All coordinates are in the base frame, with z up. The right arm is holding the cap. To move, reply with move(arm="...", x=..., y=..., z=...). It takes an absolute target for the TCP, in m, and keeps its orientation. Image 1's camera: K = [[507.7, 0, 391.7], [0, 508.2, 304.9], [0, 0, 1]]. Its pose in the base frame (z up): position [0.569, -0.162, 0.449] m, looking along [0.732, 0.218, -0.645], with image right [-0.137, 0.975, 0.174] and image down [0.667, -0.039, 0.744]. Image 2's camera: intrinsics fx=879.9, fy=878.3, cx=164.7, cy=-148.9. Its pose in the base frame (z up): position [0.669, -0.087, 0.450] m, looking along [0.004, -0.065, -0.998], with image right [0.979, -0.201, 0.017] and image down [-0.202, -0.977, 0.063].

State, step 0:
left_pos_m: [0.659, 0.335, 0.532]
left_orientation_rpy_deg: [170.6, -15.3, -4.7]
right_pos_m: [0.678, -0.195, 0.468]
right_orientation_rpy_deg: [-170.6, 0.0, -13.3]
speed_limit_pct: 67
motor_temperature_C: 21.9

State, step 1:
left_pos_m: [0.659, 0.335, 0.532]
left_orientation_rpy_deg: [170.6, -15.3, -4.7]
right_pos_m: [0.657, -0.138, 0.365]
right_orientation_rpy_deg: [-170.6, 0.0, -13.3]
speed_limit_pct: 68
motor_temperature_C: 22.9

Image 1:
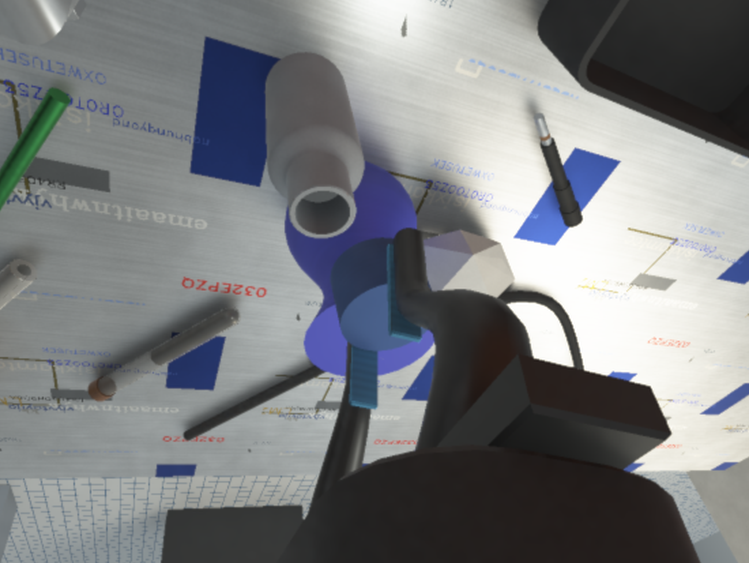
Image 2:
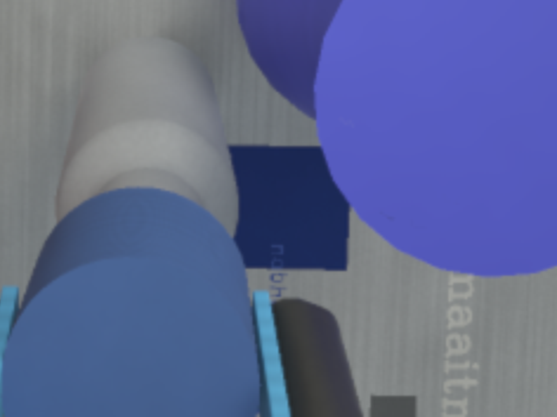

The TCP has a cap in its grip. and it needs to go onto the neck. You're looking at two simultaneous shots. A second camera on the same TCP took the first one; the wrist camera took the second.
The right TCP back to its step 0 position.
move(arm="right", x=0.678, y=-0.195, z=0.468)
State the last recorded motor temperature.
22.9 C
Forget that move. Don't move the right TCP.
move(arm="right", x=0.657, y=-0.138, z=0.365)
